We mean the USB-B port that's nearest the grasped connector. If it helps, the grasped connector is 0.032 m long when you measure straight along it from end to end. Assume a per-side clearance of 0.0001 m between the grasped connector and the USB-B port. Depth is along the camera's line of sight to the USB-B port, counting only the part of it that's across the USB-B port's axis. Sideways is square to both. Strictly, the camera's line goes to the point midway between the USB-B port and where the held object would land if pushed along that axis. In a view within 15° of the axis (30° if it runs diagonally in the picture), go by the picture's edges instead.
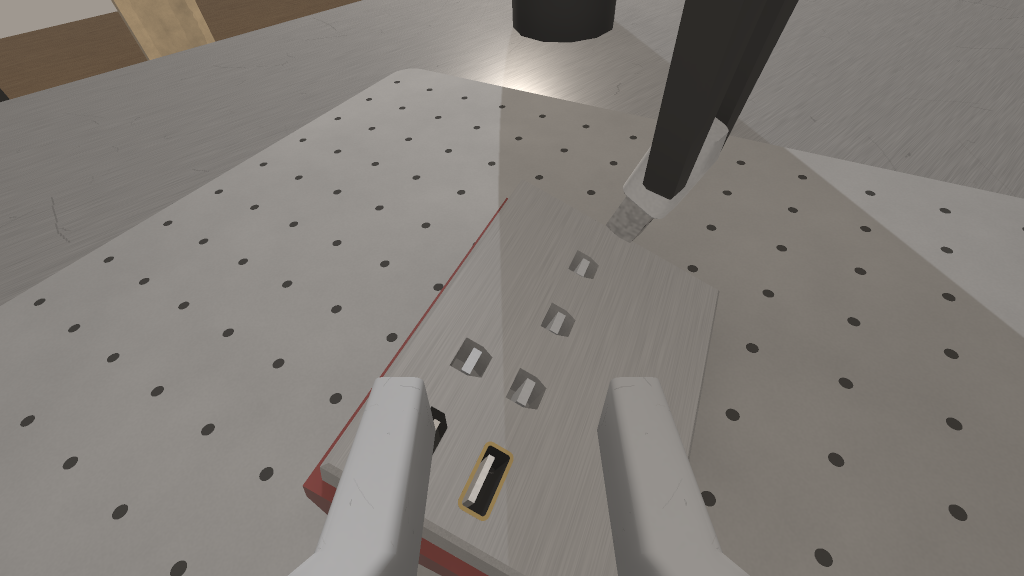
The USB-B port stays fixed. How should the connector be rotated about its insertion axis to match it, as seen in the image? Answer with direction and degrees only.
counterclockwise 17.8 degrees
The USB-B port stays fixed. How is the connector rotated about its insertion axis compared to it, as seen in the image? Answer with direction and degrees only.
clockwise 17.8 degrees
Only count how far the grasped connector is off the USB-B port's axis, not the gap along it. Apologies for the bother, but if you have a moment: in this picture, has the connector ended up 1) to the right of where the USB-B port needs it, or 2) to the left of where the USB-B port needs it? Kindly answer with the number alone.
1
